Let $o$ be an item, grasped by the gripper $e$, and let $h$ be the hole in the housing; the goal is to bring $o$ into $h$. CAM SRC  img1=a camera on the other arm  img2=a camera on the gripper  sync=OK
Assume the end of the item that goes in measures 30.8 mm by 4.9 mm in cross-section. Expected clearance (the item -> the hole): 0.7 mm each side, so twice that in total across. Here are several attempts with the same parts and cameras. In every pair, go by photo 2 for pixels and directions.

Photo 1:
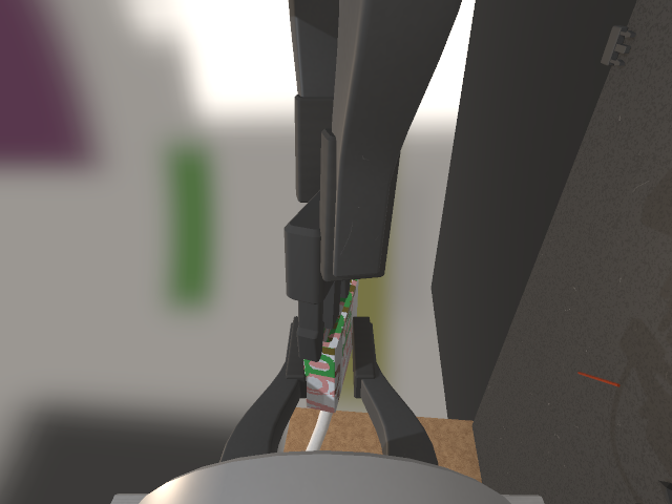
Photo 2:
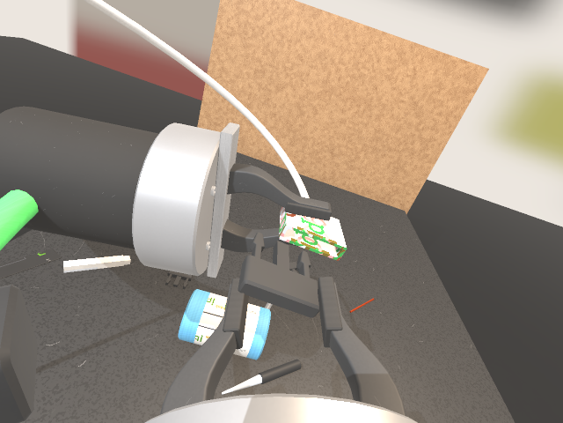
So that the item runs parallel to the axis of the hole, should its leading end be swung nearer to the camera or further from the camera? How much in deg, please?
2.1° further

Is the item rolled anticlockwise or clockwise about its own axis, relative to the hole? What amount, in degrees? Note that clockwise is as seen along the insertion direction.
3.4° clockwise

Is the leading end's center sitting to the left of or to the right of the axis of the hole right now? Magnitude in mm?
16.4 mm left

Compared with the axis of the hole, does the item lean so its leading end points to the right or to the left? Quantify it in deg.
0.4° left

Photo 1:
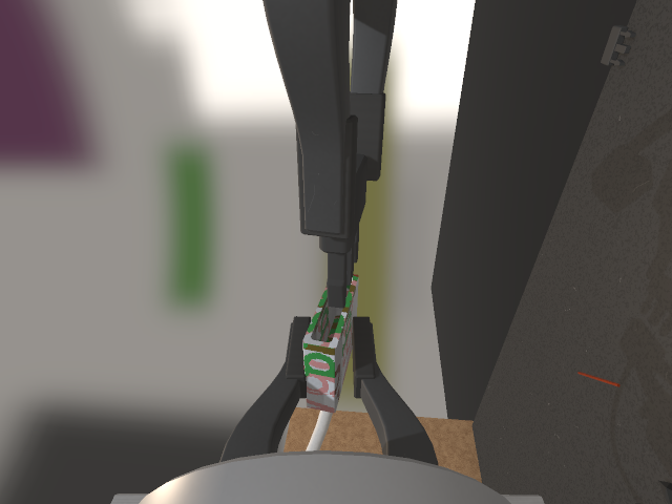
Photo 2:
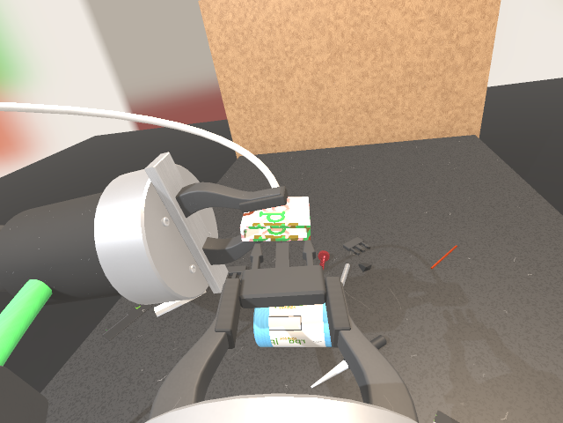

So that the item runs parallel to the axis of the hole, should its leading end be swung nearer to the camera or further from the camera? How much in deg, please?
0.8° nearer

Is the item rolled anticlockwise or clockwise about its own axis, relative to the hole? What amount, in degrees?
2.4° anticlockwise

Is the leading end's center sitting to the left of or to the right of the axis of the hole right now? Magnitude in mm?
4.2 mm right

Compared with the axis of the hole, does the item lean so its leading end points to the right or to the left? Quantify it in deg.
1.9° left
